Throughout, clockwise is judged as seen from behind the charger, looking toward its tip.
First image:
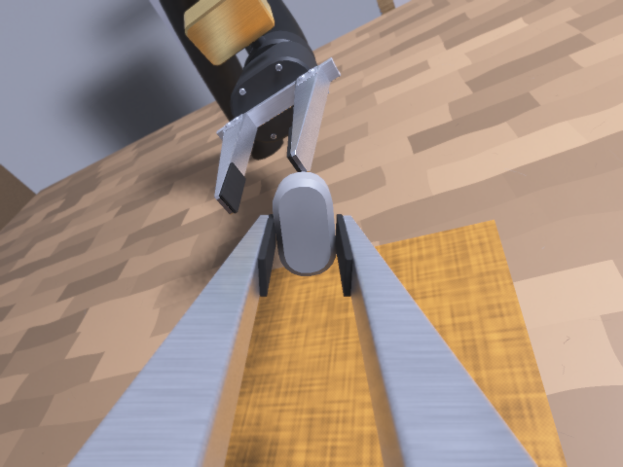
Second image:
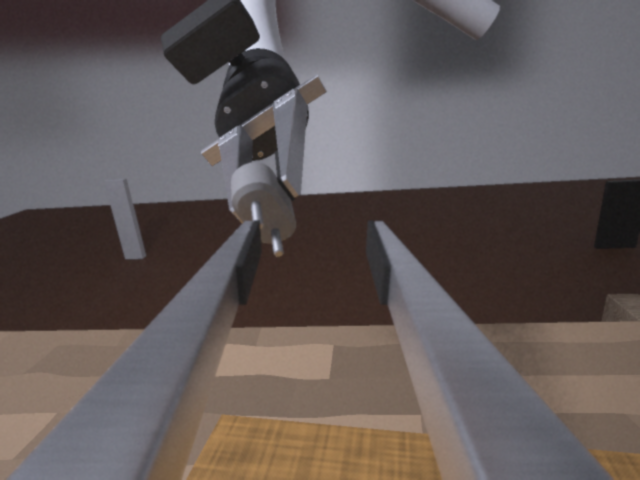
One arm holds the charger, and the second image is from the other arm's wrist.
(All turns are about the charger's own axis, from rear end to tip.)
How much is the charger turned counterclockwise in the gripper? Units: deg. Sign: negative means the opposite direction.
6

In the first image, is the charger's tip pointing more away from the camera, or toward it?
Away
